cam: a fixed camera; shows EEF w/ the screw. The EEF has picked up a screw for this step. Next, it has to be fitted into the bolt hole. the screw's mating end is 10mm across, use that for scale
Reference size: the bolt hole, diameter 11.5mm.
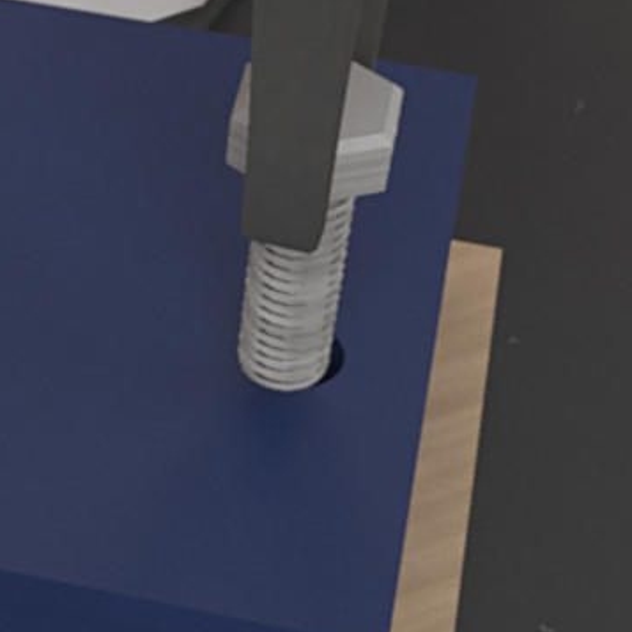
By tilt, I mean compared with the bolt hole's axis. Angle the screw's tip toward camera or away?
toward

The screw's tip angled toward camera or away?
away

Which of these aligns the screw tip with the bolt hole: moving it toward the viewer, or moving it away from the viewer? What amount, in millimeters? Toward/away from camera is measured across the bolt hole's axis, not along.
6 mm away

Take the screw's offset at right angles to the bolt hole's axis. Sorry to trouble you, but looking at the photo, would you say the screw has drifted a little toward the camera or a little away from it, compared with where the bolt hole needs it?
toward
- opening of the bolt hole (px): (293, 352)
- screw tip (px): (282, 359)
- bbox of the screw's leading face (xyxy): [238, 329, 326, 391]
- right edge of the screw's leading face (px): (326, 366)
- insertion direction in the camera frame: [-0.05, 0.77, 0.63]
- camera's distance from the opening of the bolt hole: 23.4 cm
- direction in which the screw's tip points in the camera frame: [-0.05, 0.74, 0.67]
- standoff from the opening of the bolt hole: 4 mm
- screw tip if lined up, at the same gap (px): (297, 325)
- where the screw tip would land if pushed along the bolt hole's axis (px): (278, 386)
